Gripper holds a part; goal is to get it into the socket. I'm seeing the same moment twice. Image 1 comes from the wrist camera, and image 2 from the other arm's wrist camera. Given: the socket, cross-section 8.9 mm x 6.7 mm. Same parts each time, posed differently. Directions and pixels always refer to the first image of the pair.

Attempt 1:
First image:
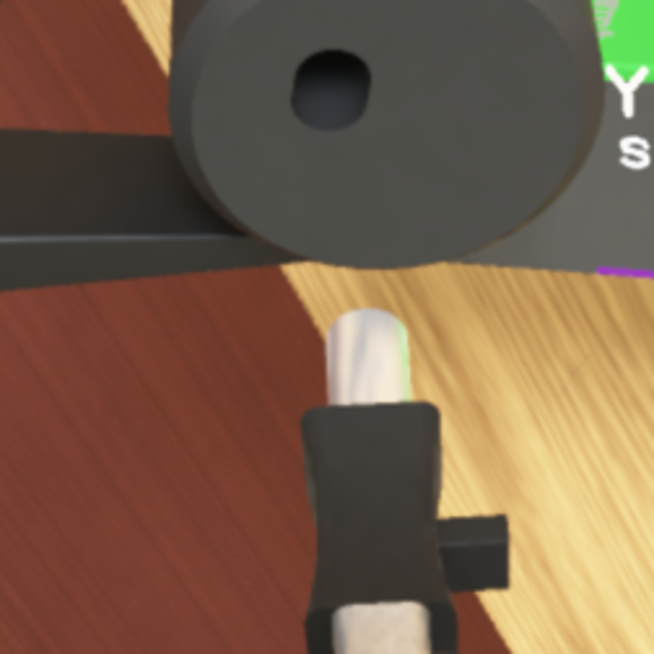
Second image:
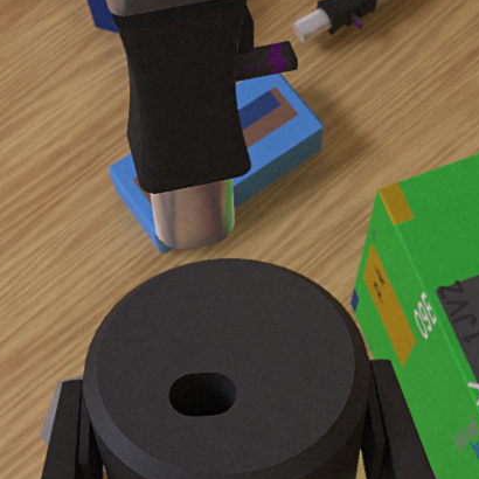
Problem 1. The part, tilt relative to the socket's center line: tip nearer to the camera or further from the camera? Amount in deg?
0.0 degrees
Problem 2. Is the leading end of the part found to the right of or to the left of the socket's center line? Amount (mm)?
Right, 1.9 mm
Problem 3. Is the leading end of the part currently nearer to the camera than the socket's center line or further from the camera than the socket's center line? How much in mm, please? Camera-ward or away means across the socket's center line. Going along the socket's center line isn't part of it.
Further, 1.4 mm
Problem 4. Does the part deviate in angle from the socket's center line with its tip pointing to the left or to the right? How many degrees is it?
Right, 0.2 degrees
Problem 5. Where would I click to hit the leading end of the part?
[367, 346]
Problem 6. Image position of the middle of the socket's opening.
[331, 90]
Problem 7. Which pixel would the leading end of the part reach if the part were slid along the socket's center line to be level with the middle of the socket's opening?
[353, 102]
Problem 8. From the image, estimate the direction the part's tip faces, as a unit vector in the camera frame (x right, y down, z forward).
[-0.02, -0.75, 0.66]

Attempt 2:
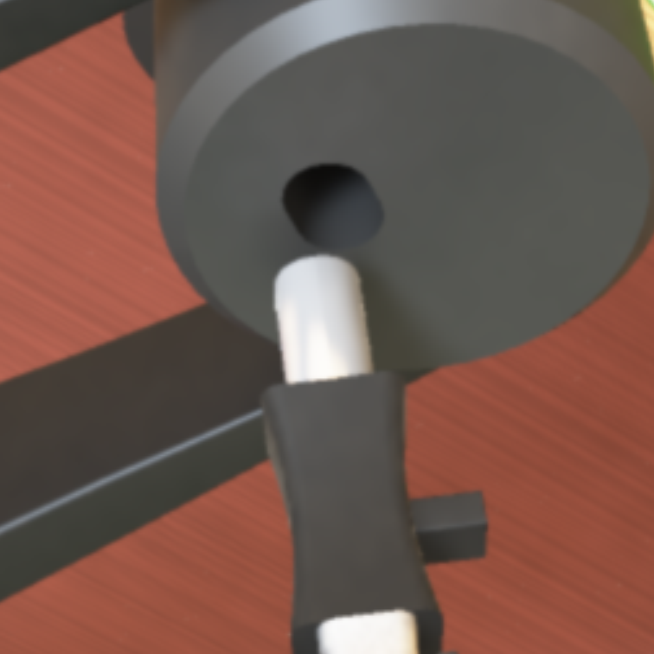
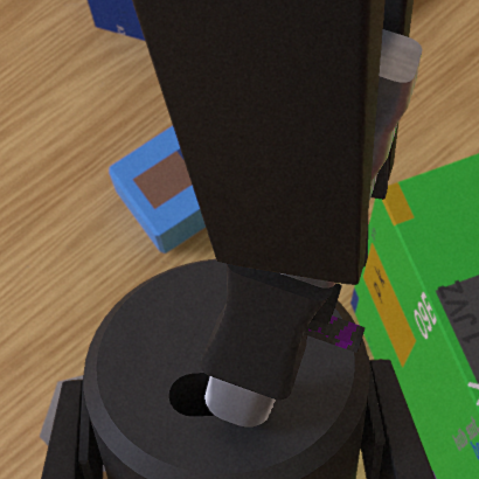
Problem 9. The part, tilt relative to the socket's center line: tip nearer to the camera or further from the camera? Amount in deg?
Nearer, 11.1 degrees
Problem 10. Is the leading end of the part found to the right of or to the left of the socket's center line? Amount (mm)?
Left, 1.7 mm
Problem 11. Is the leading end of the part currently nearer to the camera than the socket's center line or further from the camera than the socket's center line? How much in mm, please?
Further, 5.4 mm
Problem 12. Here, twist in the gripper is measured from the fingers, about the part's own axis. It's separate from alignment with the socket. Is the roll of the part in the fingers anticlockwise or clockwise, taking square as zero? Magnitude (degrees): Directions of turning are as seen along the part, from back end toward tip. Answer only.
Clockwise, 0.5 degrees
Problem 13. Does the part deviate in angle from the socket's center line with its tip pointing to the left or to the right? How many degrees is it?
Left, 3.2 degrees
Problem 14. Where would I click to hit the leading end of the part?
[316, 287]
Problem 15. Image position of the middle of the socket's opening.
[333, 207]
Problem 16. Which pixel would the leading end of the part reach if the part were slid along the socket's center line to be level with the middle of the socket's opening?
[314, 261]
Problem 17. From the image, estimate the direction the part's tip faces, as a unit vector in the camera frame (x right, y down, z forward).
[-0.12, -0.87, 0.48]

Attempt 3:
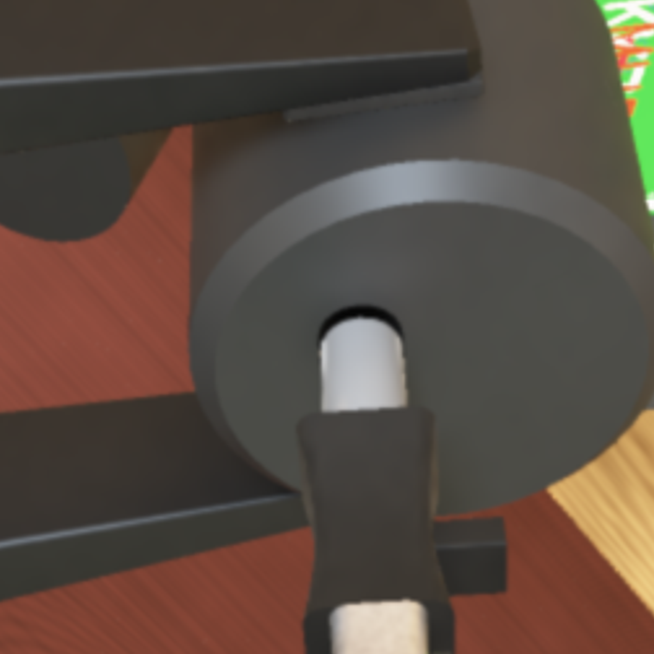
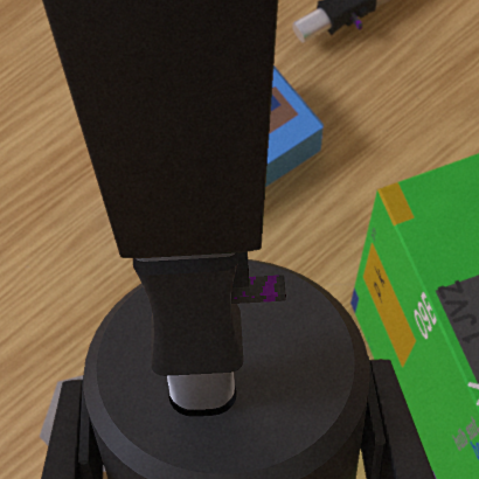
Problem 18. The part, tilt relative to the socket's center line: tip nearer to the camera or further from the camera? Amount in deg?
0.0 degrees
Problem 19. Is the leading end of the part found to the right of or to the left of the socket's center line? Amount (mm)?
0.0 mm
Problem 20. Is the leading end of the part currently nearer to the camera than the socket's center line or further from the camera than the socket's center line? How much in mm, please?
0.0 mm
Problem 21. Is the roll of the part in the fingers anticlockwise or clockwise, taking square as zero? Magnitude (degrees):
0.0 degrees
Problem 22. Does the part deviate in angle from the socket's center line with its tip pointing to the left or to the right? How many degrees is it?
0.0 degrees
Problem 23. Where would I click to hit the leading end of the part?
[361, 356]
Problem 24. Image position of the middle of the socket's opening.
[361, 347]
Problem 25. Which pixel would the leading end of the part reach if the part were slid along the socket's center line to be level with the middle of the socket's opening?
[361, 347]
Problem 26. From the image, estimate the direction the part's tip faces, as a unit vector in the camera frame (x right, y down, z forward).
[-0.03, -0.73, 0.69]
